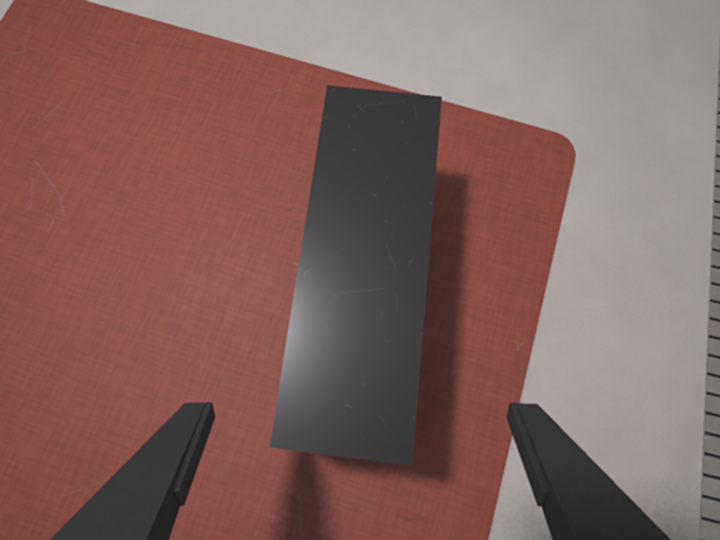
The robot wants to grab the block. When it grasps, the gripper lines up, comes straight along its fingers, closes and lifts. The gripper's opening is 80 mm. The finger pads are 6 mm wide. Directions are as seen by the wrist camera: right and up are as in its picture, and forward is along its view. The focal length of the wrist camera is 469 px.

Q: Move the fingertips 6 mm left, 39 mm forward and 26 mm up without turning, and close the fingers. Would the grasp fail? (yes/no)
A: no

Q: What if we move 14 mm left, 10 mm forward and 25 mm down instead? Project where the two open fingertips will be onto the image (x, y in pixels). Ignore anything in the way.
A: [178, 483] and [450, 484]

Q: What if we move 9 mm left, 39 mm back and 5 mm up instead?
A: [103, 443] and [525, 444]

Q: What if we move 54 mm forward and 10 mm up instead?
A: [257, 341] and [463, 341]
